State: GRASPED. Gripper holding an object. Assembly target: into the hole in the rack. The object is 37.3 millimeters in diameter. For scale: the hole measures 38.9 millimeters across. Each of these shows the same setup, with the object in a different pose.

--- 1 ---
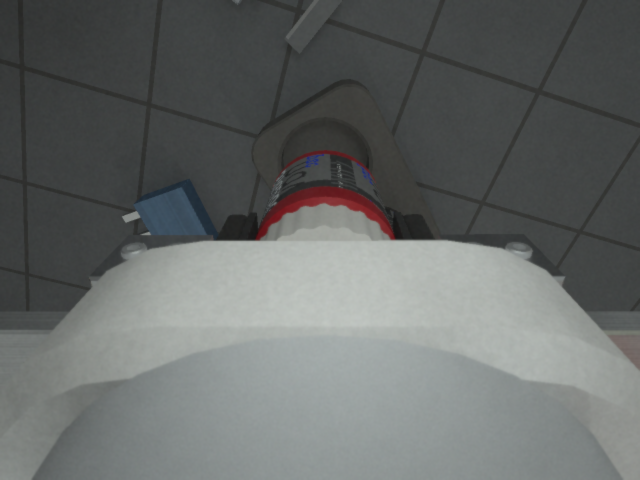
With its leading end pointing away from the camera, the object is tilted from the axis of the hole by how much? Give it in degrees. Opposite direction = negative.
0
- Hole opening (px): (325, 166)

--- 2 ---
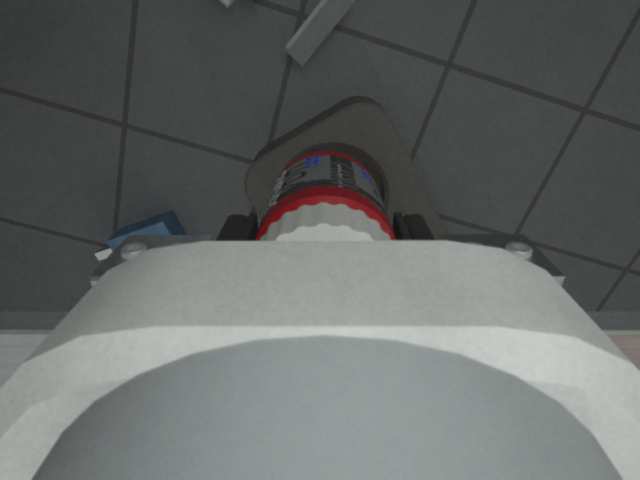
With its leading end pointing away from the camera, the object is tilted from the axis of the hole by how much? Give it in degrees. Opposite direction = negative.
0
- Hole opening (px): (332, 199)

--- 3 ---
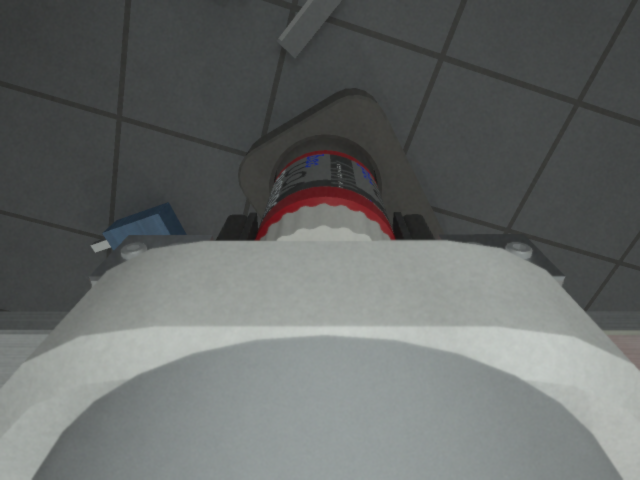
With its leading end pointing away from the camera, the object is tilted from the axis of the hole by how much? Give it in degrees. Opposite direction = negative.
0
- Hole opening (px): (325, 191)

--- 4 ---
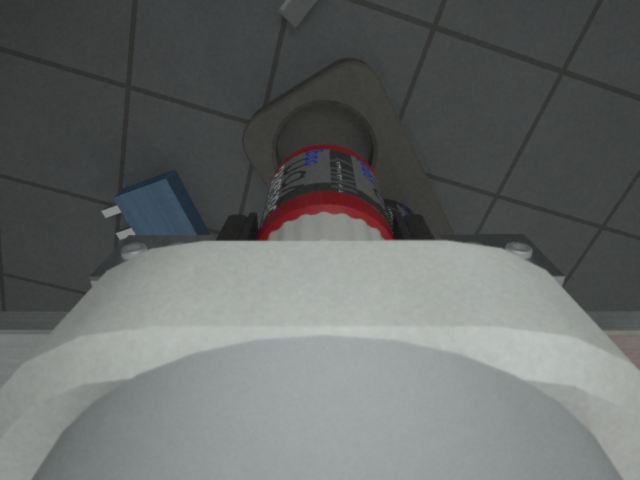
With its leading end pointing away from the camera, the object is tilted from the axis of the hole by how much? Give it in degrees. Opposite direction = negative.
-4
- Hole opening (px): (324, 155)

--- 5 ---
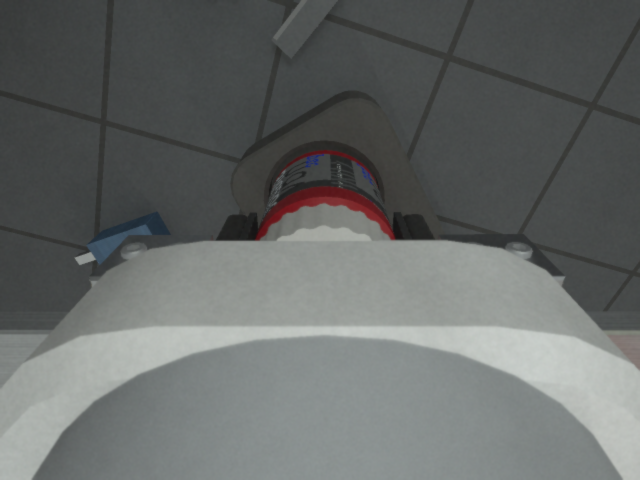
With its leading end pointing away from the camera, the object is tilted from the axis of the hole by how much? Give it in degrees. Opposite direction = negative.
0
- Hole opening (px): (324, 200)

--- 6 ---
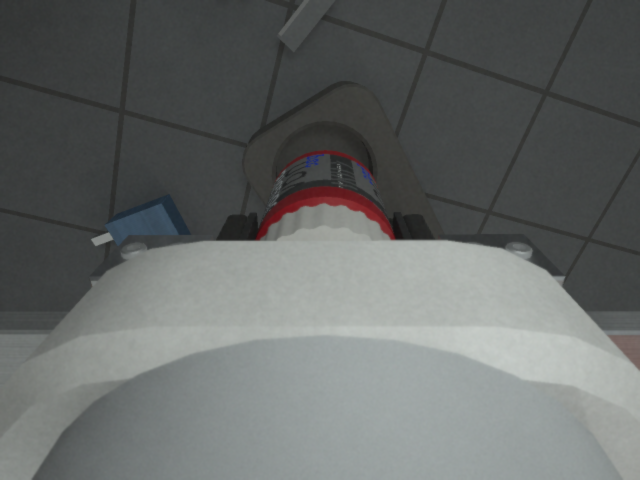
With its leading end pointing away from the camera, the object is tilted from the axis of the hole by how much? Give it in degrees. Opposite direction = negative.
-1
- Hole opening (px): (324, 175)

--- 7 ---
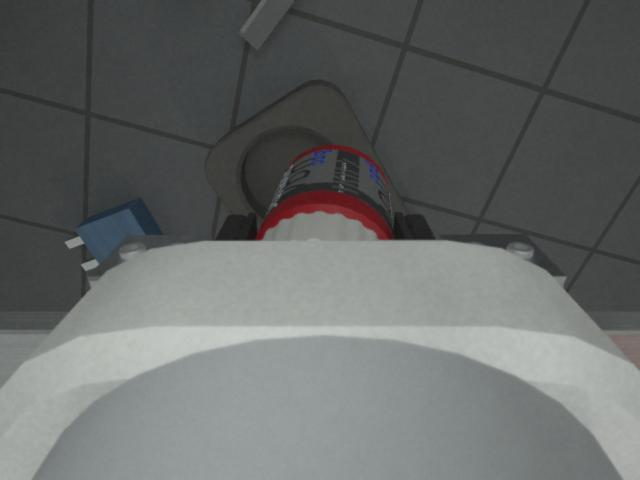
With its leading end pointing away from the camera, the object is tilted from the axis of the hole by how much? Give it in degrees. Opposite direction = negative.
-5
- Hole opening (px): (292, 182)

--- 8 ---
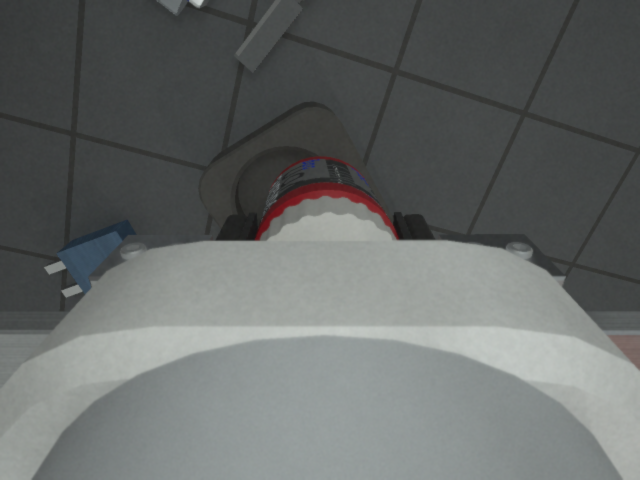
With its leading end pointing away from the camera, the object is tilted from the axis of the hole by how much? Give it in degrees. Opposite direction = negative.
+2
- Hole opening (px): (287, 202)
